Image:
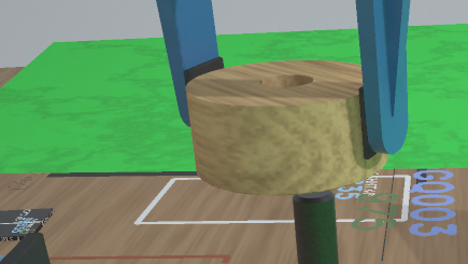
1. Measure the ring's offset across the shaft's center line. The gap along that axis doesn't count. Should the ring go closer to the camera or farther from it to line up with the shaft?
Farther
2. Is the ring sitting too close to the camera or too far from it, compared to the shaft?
Too close
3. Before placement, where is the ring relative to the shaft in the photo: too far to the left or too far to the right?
It's too far to the left.
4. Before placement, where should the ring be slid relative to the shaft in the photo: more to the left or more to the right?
It should be slid more to the right.
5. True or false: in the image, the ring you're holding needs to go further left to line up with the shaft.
False
